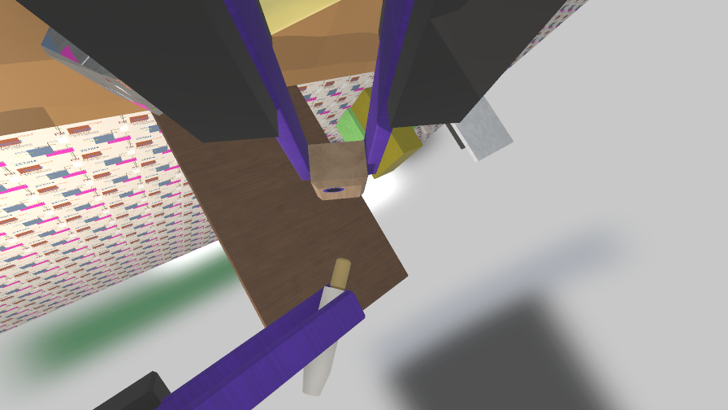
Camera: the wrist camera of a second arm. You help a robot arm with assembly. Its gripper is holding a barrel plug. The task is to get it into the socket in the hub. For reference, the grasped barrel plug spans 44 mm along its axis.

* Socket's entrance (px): (333, 190)
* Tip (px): (344, 259)
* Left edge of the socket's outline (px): (326, 190)
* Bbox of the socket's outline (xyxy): [326, 188, 341, 191]
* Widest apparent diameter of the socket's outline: 15 px
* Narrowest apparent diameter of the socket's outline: 3 px
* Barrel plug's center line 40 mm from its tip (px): (314, 378)
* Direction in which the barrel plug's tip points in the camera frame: [0.22, -0.92, 0.31]
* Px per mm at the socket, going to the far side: 0.6
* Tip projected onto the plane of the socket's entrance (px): (337, 190)
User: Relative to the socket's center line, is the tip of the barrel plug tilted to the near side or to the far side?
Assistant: Far side
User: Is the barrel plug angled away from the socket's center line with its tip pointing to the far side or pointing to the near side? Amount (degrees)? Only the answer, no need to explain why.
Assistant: Far side, 8°
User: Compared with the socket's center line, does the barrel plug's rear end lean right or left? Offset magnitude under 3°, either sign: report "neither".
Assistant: Left
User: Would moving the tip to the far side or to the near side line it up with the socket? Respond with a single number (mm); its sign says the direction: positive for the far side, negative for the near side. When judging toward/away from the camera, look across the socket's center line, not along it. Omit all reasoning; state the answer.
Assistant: -1.6
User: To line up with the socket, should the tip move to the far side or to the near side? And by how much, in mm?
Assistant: Near side, 1.6 mm
